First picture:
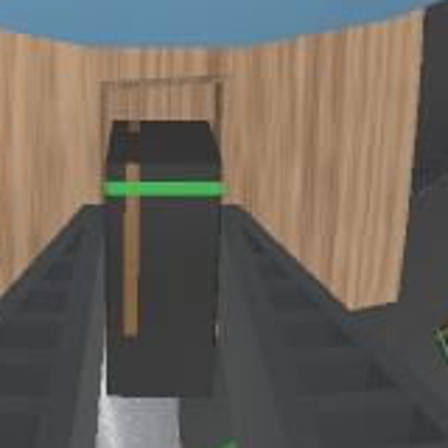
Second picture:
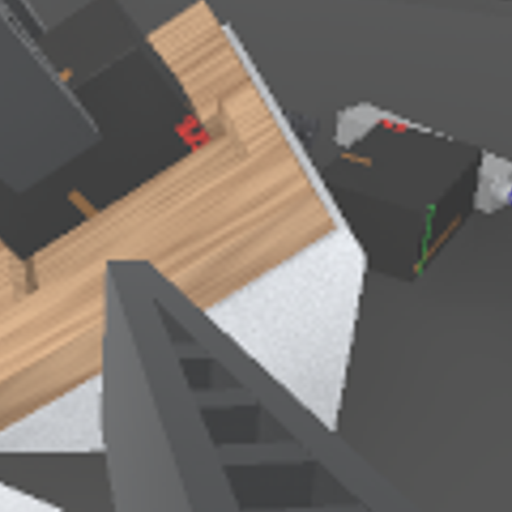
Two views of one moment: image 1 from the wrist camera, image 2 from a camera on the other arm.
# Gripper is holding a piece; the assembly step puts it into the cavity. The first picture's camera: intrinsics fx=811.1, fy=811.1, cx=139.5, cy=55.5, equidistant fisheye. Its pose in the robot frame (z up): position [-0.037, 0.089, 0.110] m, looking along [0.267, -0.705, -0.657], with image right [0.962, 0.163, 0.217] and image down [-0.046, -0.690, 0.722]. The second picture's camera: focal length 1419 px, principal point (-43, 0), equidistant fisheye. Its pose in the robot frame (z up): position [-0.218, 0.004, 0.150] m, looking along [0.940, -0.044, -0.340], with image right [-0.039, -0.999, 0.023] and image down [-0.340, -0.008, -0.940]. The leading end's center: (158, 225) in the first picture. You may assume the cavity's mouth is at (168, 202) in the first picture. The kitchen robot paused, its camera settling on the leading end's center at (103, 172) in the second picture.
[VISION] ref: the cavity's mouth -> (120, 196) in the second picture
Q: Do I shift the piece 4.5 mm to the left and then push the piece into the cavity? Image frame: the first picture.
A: Not yet. That move goes the wrong way. Swing the piece's rear end 16° to the right, pivoting on its leading end. Shift the piece 4.5 mm to the right. Then push it straight in.
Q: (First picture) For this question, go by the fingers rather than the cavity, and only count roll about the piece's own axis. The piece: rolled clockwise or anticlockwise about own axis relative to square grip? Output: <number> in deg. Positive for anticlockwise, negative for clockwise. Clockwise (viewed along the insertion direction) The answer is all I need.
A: -1
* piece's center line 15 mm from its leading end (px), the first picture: (160, 258)
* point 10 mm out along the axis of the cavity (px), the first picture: (185, 221)
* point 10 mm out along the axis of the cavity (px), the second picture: (90, 156)
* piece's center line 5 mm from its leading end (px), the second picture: (89, 156)
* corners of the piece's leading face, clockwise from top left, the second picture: (2, 200), (181, 83), (212, 141), (23, 263)
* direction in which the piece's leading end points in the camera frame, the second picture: [0.56, 0.63, 0.54]
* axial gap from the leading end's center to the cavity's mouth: 8.2 mm
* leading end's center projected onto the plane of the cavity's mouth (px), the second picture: (128, 205)
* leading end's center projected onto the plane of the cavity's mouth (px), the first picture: (146, 209)
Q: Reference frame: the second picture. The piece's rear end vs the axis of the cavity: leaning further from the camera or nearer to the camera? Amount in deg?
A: 16° nearer
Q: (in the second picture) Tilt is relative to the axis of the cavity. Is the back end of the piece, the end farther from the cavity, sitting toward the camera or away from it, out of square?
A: Toward the camera
